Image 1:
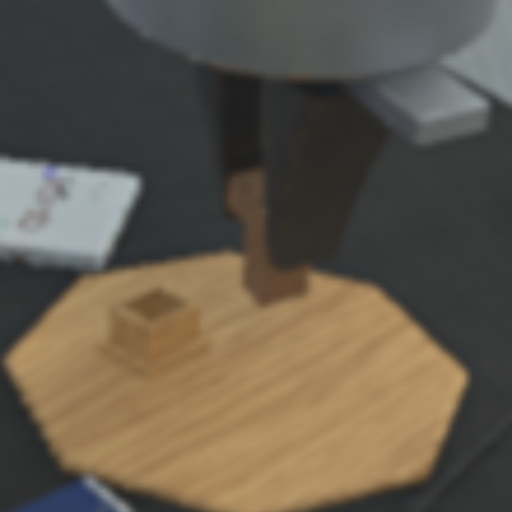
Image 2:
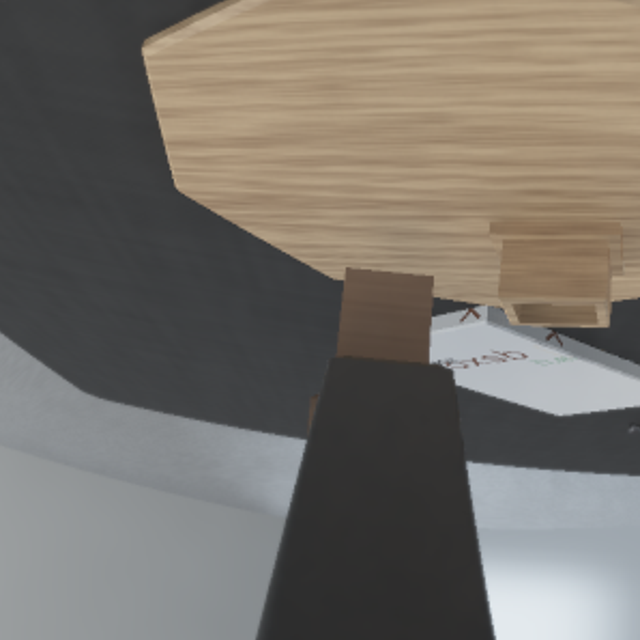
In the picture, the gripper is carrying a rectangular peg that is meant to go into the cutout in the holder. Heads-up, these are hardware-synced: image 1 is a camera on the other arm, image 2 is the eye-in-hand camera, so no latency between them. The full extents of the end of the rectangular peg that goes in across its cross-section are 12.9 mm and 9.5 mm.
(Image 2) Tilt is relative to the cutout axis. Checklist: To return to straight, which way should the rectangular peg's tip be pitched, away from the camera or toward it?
The tip should be pitched 5° toward the camera.
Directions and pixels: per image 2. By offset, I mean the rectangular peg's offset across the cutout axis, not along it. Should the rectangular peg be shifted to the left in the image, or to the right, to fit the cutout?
It should be shifted to the right.
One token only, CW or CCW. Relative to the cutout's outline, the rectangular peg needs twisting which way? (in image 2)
CCW
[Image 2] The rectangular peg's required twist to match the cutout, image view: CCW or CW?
CCW
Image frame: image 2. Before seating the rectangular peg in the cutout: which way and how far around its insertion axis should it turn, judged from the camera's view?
counterclockwise 18°
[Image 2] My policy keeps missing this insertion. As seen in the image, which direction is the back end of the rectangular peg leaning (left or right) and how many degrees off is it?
Right, 4 degrees
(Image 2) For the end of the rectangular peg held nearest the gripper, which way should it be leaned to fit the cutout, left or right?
left
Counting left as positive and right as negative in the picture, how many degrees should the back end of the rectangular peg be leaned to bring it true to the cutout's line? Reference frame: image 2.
4°
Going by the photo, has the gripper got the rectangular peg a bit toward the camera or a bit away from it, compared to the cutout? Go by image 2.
A bit toward the camera, 11 mm.
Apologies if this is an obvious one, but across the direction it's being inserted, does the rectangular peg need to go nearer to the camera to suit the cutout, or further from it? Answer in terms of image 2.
further
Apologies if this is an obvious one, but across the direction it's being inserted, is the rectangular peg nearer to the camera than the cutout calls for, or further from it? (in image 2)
nearer
